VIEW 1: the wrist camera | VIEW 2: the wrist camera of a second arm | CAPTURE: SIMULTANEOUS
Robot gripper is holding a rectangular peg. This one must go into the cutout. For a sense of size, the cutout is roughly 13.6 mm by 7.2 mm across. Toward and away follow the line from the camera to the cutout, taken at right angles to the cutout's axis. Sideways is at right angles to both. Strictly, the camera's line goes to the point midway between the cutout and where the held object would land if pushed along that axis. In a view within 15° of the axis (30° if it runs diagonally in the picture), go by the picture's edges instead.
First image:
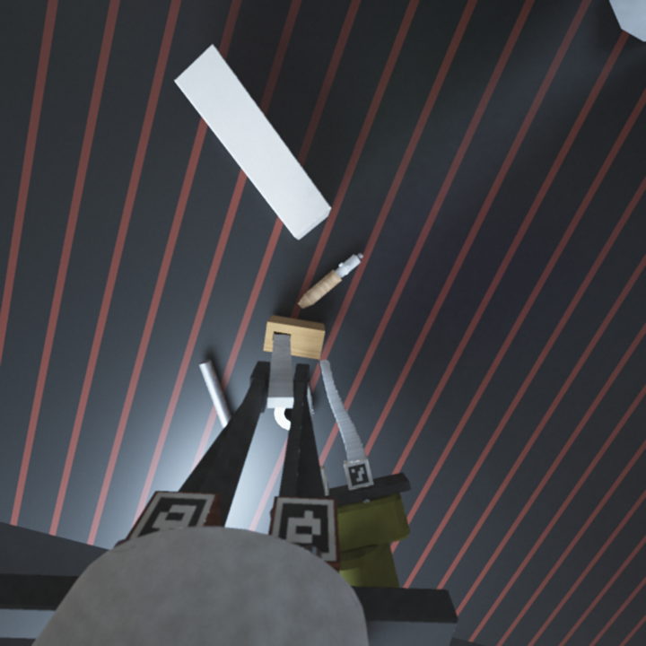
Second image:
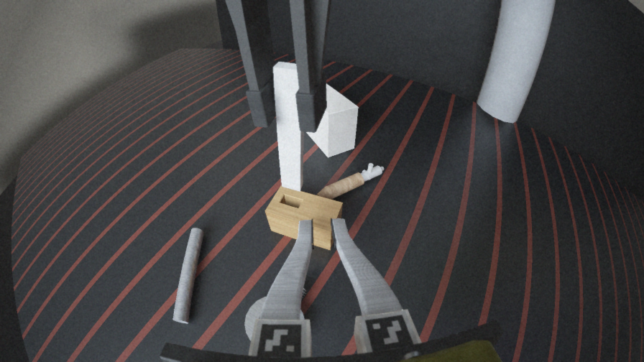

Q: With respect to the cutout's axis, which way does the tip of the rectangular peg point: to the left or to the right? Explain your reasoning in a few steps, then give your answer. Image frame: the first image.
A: Tip at [281, 338]
50 mm back along its center line: [281, 371]
If it were straight, that would be at [272, 364]
The difference has a component of 11.2 px to the right
At about 1.77 px/mm, that's 11.2 / 1.77 = 6.3 mm
Its rear end leans asin(6.3 / 50) = 7° that way, so its tip points to the left
Final answer: Left
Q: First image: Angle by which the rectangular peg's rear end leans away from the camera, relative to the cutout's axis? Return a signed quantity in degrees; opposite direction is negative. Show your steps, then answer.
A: Tip at [281, 338]
50 mm back along its center line: [281, 371]
If it were straight, that would be at [272, 364]
The difference has a component of 4.6 px further from the camera
At about 1.64 px/mm, that's 4.6 / 1.64 = 2.8 mm
Its rear end leans asin(2.8 / 50) = 3° that way, so its tip points nearer to the camera
Final answer: 3
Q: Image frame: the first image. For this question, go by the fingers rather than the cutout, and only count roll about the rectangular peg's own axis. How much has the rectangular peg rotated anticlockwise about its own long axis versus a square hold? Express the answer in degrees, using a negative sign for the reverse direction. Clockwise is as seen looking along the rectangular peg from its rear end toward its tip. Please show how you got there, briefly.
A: Across its tip, its midline runs from [273, 337] to [289, 338]
Square in the fingers, that would run from [273, 338] to [289, 338]
So it's rolled about 1° clockwise
Final answer: -1
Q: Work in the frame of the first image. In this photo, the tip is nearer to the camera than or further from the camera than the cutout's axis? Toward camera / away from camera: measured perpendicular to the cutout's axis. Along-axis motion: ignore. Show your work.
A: The first image: tip at [281, 338], cutout at [281, 336]
The second image: tip at [292, 185], cutout at [291, 200]
Let g be the gap along the axis, d the offset away from the first image's camera, and s the offset to the right in the first image
s ≈ 0.3 mm
In the first image it looks 0.9 mm out along the axis: 0.31 g + 0.95 d = 0.9
In the second image it looks 9.4 mm out along the axis: 0.64 g - 0.56 d - 0.52 s = 9.4
Solving: g = 12.3 mm, d = -3.1 mm
Final answer: Nearer
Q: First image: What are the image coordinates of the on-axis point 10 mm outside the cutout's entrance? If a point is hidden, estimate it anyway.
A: [280, 340]
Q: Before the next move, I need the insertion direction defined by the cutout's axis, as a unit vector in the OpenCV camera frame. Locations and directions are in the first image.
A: [-0.03, -0.23, 0.97]
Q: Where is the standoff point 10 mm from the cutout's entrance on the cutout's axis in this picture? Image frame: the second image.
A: [289, 190]
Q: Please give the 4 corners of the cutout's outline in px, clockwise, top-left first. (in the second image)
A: [284, 194], [302, 199], [298, 207], [279, 202]
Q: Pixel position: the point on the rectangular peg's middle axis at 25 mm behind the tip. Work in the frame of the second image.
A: [291, 158]
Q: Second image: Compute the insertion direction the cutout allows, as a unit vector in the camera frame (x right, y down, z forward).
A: [0.01, 0.69, 0.72]
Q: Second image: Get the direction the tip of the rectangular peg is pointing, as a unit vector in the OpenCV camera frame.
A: [-0.07, 0.60, 0.79]
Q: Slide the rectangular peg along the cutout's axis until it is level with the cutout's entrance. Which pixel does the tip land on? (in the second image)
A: [294, 198]
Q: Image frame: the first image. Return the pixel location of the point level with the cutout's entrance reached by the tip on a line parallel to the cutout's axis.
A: [283, 333]
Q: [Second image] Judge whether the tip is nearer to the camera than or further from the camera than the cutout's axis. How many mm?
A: 2.1 mm further
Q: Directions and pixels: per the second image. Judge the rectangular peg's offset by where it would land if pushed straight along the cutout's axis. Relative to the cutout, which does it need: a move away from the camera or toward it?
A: toward
